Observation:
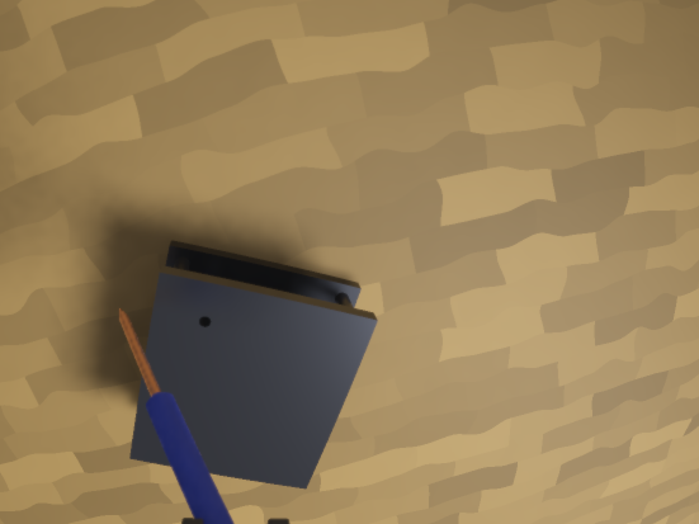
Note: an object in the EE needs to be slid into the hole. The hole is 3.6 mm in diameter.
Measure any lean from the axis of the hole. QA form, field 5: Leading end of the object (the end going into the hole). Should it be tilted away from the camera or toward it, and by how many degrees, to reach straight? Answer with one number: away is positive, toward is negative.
11°
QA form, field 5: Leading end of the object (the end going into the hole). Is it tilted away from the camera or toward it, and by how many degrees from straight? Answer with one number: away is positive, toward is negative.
-11°
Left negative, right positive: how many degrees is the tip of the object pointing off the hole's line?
-29°
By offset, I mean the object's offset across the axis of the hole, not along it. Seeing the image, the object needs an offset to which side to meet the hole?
The right
